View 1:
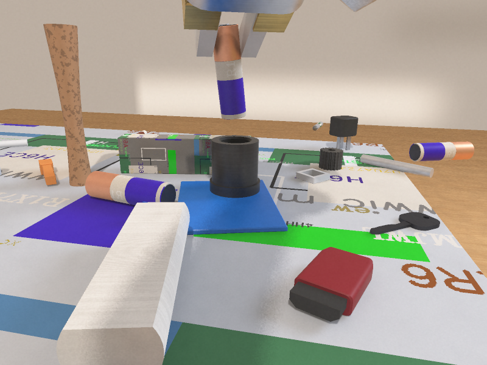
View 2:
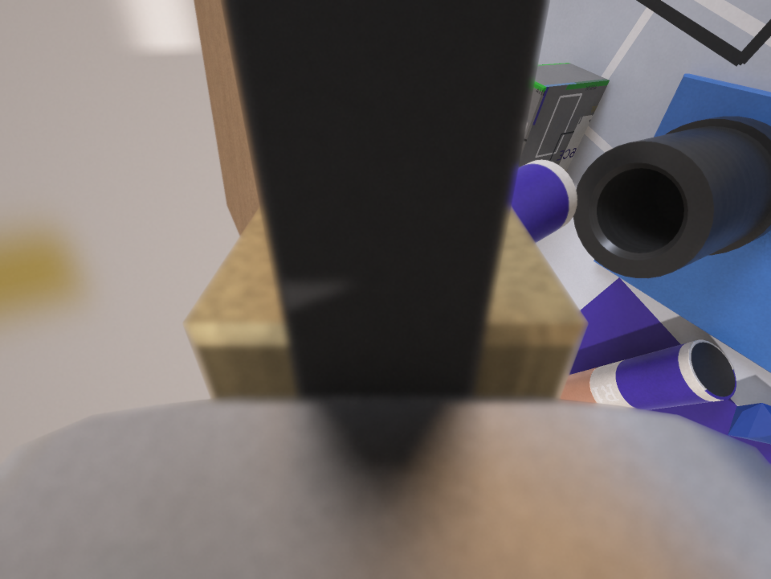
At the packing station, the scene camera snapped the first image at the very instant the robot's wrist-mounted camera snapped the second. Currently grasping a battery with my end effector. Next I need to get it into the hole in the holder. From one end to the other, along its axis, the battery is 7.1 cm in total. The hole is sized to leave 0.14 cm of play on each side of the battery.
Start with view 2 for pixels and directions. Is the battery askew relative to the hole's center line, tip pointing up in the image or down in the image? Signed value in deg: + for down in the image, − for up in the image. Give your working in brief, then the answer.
Tip at (544, 195)
10 mm back along its center line: (521, 207)
If it were straight, that would be at (520, 202)
The difference has a component of 5.7 px down in the image
At about 3.58 px/mm, that's 5.7 / 3.58 = 1.6 mm
Its back end leans asin(1.6 / 10) = 9° that way, so its tip points up in the image
Answer: -9
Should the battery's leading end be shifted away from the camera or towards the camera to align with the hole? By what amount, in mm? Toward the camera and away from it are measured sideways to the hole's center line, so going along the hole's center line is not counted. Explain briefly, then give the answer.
View 2: tip at (544, 195), hole at (632, 213)
View 1: tip at (233, 116), hole at (235, 139)
Let g be the gap along the axis, d the offset away from view 2's camera, and s the offset downward in view 2
s ≈ -12.1 mm
In view 2 it looks 18.8 mm out along the axis: 0.53 g + 0.84 d + 0.07 s = 18.8
In view 1 it looks 19.4 mm out along the axis: 0.98 g + 0.14 d - 0.15 s = 19.4
Solving: g = 16.0 mm, d = 13.3 mm
Answer: 13.3 mm towards
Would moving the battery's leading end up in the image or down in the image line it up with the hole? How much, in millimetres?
12.1 mm down
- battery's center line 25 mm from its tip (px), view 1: (230, 86)
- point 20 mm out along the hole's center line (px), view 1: (235, 114)
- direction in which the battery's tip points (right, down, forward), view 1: [0.09, 0.90, 0.42]
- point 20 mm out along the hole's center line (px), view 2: (586, 229)
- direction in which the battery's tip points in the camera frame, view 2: [0.81, -0.43, 0.40]
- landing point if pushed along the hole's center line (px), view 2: (581, 185)
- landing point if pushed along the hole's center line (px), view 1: (233, 135)
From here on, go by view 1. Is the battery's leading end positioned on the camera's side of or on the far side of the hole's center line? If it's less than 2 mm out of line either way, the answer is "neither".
far side
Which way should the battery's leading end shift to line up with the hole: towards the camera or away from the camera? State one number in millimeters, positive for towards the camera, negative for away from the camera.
17.8
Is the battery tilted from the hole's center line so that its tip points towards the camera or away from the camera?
away
